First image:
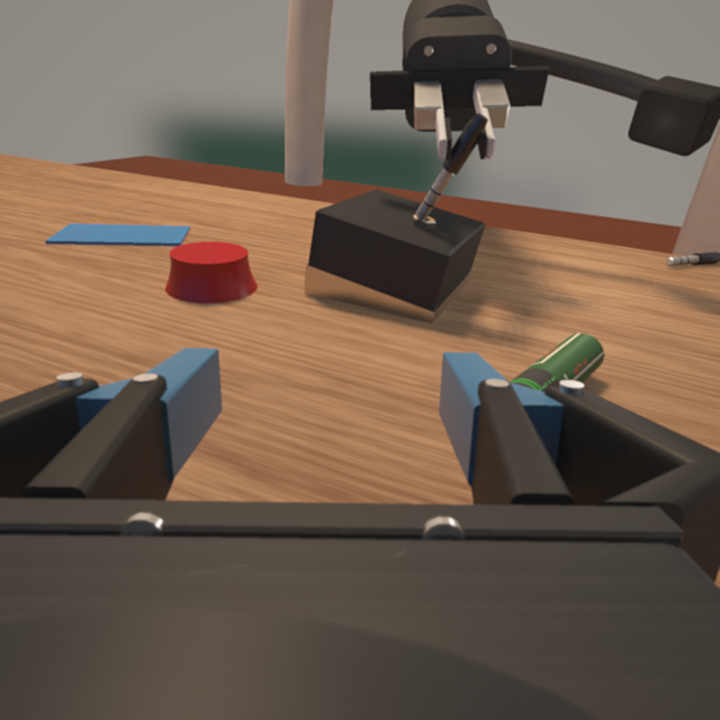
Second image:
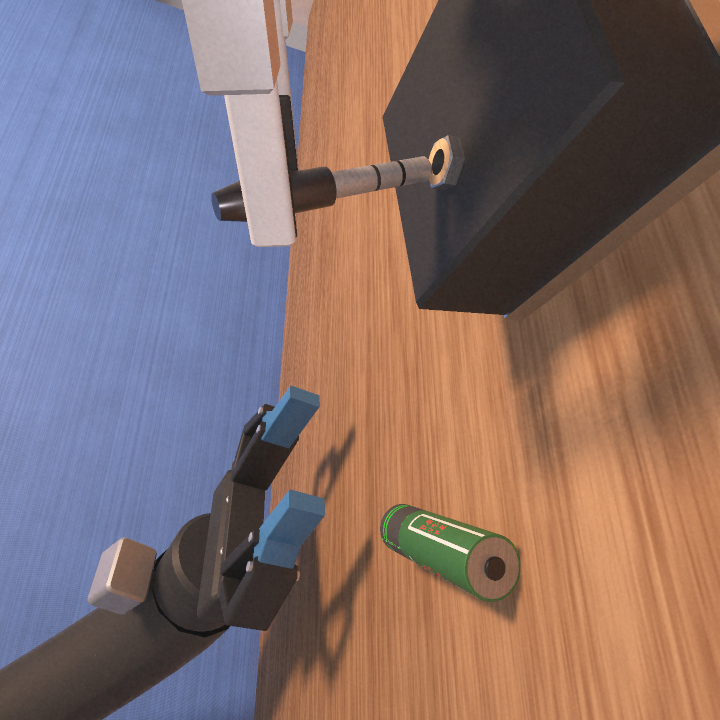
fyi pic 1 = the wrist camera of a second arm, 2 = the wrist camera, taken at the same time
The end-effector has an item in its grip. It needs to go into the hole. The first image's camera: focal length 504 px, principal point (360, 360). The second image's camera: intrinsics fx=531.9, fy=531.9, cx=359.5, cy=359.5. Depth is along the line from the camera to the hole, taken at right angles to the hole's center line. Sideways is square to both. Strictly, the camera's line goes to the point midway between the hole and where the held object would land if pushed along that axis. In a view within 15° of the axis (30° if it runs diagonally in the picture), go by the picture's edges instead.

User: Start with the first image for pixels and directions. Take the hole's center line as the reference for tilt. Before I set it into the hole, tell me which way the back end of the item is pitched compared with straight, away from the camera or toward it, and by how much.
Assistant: Toward the camera by 9.0°
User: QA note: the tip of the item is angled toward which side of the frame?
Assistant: Left
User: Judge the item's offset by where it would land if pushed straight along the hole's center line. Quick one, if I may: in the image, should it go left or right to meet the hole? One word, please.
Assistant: right
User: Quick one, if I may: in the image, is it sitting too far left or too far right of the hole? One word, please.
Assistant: left
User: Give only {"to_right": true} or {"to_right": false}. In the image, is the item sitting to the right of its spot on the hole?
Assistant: {"to_right": false}
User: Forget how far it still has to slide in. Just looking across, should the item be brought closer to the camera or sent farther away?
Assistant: farther away
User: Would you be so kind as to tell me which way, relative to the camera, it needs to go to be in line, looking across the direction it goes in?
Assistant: Away from the camera
